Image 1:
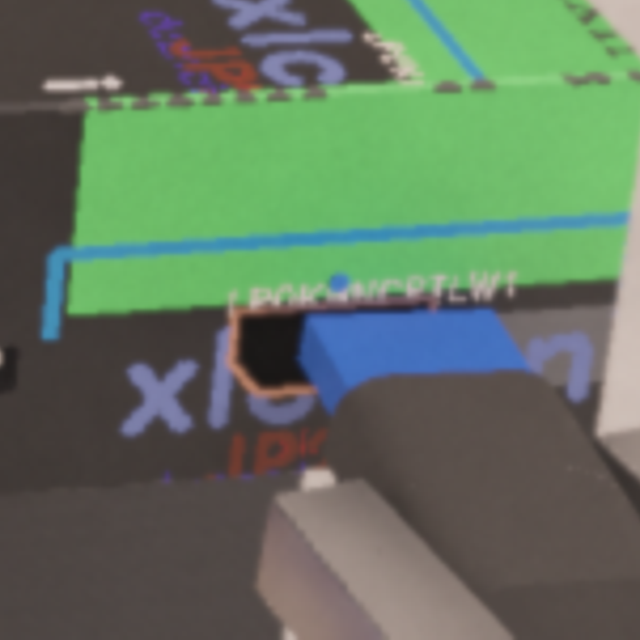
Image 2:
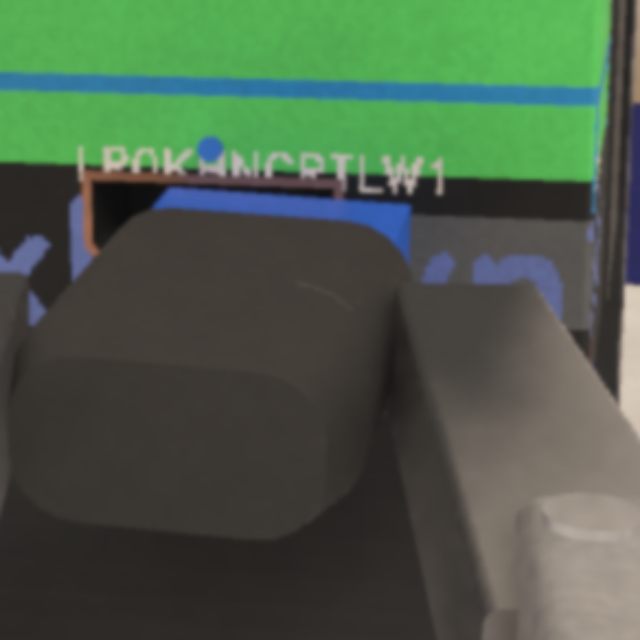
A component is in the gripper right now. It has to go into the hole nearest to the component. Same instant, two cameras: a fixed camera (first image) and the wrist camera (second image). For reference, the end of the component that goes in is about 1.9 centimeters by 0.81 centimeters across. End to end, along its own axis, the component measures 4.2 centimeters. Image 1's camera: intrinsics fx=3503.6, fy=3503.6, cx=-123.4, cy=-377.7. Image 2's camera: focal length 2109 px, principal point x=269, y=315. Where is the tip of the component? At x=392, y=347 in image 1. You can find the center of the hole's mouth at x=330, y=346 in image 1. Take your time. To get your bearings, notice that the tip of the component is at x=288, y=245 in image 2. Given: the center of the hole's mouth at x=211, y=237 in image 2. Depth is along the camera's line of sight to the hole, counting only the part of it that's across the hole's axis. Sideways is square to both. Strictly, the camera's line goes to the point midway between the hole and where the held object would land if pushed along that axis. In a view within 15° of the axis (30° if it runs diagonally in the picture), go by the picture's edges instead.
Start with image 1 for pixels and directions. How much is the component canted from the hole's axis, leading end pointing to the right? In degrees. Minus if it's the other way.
1.7
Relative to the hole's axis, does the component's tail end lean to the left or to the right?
Left
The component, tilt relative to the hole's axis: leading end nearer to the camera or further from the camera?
Nearer
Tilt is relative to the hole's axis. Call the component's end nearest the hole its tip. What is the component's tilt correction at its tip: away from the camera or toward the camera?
The tip needs 2.4° away from the camera.
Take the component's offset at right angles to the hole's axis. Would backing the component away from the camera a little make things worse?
Yes
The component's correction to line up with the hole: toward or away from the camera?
Toward
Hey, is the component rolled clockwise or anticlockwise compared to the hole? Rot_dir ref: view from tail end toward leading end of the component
Clockwise
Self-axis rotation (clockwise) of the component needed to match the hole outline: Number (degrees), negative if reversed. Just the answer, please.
-2.2
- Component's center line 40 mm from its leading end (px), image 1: x=554, y=614
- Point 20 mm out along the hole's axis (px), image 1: x=405, y=463
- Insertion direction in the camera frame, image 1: [-0.22, -0.34, 0.91]
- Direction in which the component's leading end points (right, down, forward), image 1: [-0.22, -0.39, 0.89]
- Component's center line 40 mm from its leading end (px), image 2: x=174, y=433
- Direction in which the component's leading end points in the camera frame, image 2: [0.18, -0.32, 0.93]
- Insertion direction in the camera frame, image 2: [0.18, -0.27, 0.95]
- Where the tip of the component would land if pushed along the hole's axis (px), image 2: x=289, y=244
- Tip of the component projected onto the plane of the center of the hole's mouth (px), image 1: x=390, y=345
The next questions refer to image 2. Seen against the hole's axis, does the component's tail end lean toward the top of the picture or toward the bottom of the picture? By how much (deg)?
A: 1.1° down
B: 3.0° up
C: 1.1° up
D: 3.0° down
D
